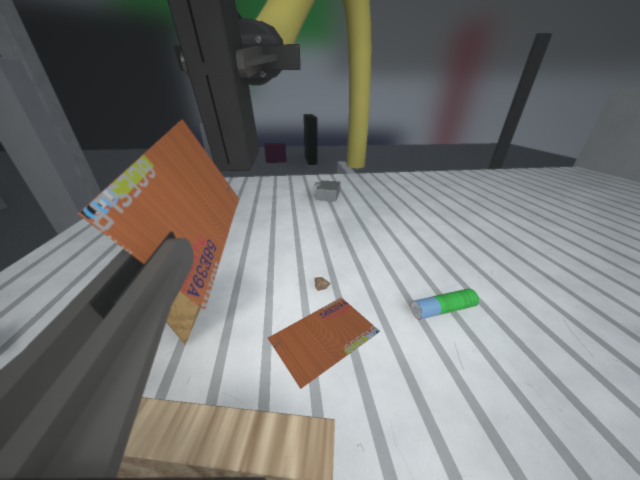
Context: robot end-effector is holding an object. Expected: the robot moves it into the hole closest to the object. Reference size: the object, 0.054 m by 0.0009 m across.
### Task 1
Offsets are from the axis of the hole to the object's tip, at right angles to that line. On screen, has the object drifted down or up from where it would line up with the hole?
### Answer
Down
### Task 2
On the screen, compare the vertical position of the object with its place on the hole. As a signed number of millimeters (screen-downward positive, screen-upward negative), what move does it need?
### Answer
-15.0 mm
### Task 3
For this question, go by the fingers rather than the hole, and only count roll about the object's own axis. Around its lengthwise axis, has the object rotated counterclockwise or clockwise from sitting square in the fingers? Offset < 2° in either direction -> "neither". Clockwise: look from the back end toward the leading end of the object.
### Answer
counterclockwise
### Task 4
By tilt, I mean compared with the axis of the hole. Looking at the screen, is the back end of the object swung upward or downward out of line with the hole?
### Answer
downward
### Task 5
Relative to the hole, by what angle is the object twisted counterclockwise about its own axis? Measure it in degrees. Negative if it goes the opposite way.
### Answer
20
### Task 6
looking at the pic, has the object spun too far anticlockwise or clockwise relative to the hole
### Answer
anticlockwise
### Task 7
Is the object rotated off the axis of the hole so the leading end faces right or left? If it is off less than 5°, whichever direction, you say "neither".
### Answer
neither
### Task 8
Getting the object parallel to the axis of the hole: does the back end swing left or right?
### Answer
left
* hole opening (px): (218, 124)
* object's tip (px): (213, 163)
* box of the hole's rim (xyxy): [205, 76, 229, 162]
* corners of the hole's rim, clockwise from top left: (205, 76), (208, 76), (229, 162), (227, 162)
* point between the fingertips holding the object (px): (169, 245)
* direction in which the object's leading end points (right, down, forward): [-0.08, -0.67, 0.74]
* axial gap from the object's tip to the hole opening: 29.3 mm
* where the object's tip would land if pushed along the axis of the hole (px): (226, 147)
